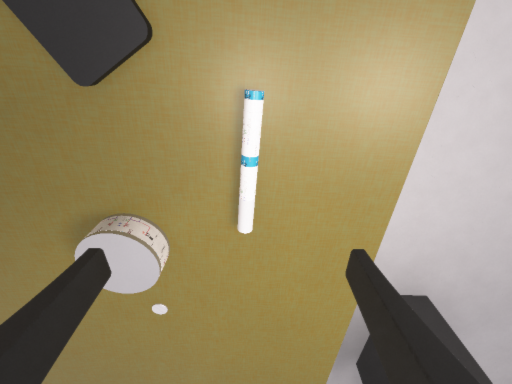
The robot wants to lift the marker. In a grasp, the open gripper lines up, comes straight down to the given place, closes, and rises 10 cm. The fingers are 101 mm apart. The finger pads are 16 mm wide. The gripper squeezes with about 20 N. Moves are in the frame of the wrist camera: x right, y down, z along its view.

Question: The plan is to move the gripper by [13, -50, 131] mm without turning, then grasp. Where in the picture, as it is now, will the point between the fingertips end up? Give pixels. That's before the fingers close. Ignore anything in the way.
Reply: [257, 170]

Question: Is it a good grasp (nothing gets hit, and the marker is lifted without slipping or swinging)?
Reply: Yes

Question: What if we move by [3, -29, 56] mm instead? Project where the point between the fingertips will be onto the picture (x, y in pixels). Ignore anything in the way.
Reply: [242, 191]

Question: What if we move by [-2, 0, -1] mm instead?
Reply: [223, 262]

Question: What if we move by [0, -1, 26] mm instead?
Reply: [234, 244]

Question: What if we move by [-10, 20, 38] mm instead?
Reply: [218, 276]

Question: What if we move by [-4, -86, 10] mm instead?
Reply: [221, 70]
